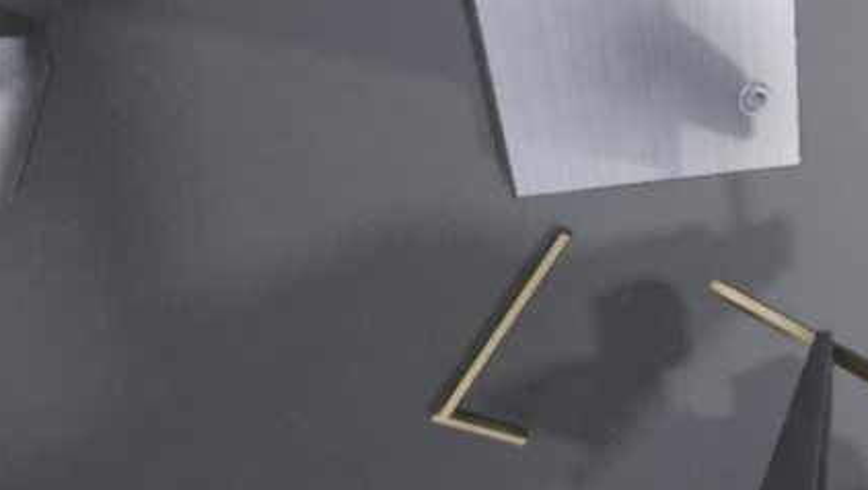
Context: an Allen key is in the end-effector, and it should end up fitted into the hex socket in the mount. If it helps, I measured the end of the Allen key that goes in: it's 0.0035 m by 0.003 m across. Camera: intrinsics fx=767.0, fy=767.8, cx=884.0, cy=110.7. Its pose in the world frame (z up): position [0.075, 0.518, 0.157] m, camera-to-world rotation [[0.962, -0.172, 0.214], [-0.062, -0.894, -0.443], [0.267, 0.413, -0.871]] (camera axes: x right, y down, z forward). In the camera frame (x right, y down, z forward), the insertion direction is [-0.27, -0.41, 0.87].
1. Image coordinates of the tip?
(715, 287)
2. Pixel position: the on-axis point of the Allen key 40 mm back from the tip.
(856, 364)
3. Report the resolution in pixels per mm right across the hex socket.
5.0
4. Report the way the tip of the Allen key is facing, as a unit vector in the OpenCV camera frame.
[-0.75, -0.19, 0.63]
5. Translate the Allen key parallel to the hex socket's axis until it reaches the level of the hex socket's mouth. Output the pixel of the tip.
(712, 255)
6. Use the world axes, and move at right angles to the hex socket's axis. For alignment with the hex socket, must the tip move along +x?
Yes
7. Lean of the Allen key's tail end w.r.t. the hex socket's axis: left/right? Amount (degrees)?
Right, 34°
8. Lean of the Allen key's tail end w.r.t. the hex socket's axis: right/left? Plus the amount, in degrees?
Right, 34°
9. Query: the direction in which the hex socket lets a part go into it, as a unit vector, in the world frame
[0.00, 0.00, -1.00]
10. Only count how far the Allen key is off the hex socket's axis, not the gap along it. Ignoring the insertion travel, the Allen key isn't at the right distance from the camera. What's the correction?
Bring it closer to the camera.
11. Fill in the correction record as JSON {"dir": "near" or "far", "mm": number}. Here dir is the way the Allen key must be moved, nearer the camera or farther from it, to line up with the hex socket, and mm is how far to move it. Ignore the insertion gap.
{"dir": "near", "mm": 35}
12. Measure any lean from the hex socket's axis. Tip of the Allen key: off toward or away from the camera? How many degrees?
Away, 4°
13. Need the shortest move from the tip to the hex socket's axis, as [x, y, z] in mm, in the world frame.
[14.7, 35.0, 0.0]
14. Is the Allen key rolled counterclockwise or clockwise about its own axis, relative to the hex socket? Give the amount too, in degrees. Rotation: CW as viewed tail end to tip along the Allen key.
Unclear from this view: somewhere between 10° clockwise and 21° counterclockwise. A closer look or another angle would help.
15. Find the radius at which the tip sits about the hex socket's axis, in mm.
38 mm
